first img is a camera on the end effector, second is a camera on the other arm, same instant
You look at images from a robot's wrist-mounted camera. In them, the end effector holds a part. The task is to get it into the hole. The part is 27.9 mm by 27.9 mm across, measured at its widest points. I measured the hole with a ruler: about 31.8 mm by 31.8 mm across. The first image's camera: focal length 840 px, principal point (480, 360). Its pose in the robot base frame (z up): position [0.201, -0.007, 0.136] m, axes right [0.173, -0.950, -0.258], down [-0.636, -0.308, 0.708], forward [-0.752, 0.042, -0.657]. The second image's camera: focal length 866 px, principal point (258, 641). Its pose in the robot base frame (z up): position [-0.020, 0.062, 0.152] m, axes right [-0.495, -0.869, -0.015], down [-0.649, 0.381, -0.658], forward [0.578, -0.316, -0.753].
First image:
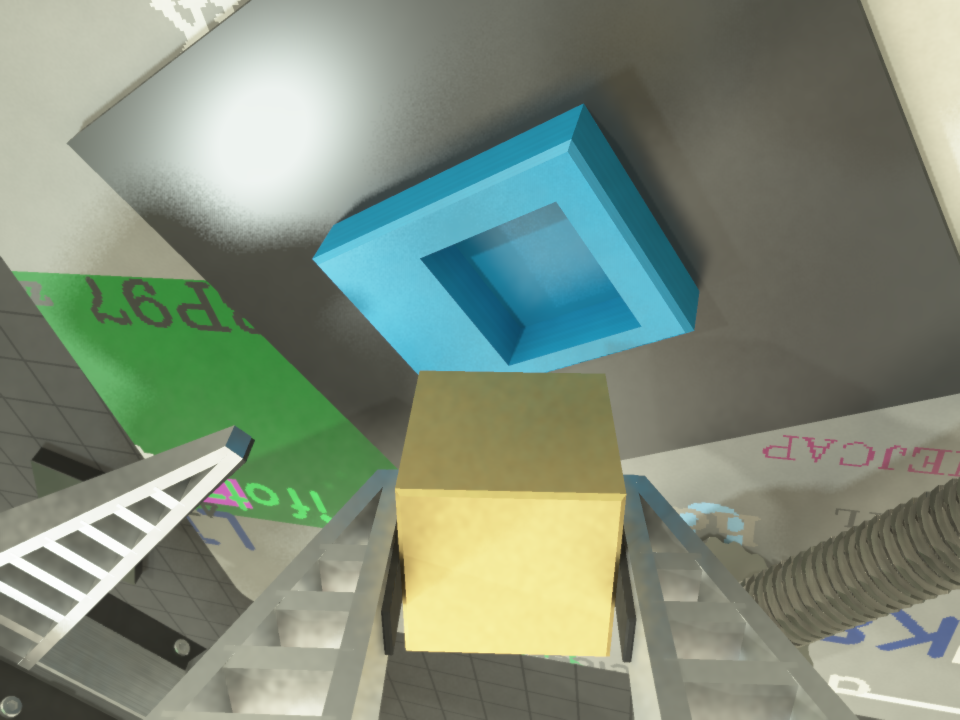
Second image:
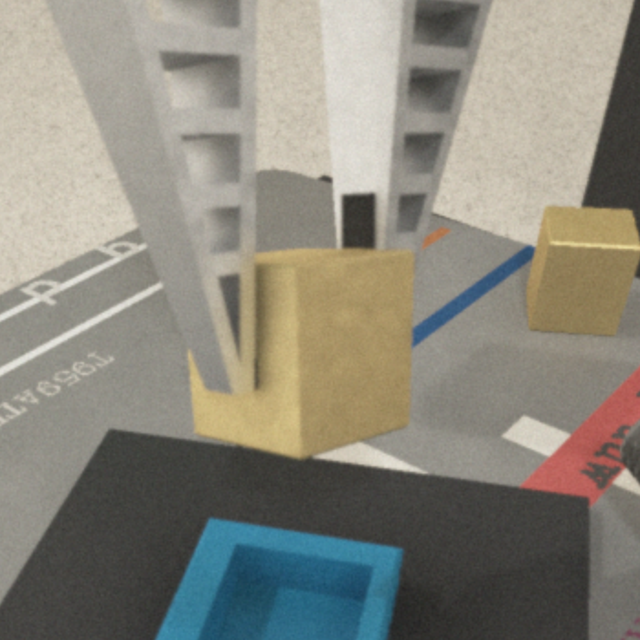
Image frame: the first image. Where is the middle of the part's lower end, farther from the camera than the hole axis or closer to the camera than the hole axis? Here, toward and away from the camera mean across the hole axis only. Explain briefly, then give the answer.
The first image: leading end at (510, 445), hole at (529, 292)
The second image: leading end at (301, 432), hole at (288, 604)
Let g be the gap along the axis, d the offset away from the first image's camera, and s the offset to the right in the first image
s ≈ 5.0 mm
In the first image it looks 24.0 mm out along the axis: 0.69 g + 0.73 d - 0.02 s = 24.0
In the second image it looks 31.7 mm out along the axis: 0.69 g - 0.61 d + 0.38 s = 31.7
Solving: g = 39.4 mm, d = -4.3 mm
=> Closer
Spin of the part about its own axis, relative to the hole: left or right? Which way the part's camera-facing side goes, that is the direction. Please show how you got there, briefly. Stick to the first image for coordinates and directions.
Across its leading end, its midline runs from (427, 444) to (594, 447)
Matched to the hole, that would run from (441, 480) to (584, 409)
So it's rolled about 33° right
=> Right
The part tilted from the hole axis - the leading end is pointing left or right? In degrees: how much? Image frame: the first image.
Left, 9 degrees
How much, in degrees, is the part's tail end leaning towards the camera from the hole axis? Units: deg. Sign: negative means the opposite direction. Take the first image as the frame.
+20
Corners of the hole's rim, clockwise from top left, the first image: (419, 258), (556, 201), (641, 326), (508, 366)
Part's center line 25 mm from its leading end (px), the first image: (509, 554)
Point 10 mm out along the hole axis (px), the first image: (518, 327)
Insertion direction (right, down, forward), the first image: [0.26, -0.71, 0.66]
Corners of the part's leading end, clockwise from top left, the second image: (200, 436), (301, 409), (404, 427), (301, 460)
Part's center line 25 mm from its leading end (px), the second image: (297, 286)
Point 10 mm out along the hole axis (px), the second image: (288, 570)
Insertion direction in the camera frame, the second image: [0.02, 0.66, 0.75]
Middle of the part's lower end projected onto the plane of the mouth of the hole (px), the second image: (297, 583)
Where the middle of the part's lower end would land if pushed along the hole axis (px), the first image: (559, 284)
